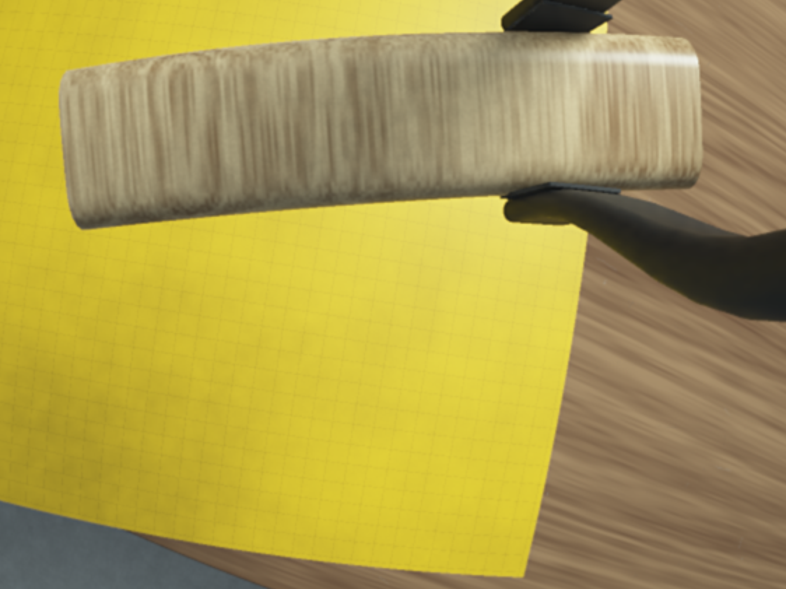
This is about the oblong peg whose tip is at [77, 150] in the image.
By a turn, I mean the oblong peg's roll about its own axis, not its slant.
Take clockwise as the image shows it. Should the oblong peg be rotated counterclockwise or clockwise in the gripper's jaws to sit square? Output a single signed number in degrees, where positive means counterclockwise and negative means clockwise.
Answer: -11
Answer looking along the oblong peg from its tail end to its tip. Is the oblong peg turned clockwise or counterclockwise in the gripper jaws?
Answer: Counterclockwise
